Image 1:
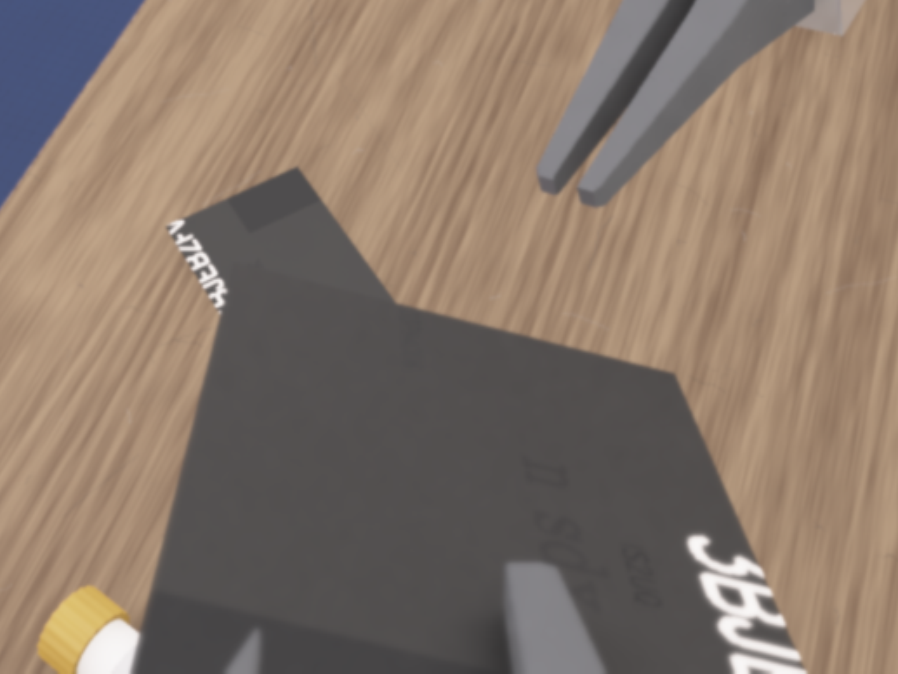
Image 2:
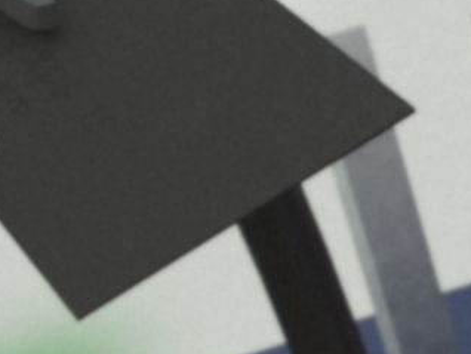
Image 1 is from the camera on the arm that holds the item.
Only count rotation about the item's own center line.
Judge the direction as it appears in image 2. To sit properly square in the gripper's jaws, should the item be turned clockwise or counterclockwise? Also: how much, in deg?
clockwise, 16 degrees
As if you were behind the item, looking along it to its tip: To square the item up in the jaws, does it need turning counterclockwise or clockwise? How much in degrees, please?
counterclockwise, 16 degrees
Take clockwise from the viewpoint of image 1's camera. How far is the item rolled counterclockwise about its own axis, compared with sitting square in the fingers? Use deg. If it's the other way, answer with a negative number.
-16
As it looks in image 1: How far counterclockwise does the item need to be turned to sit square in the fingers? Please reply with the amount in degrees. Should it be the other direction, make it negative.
16
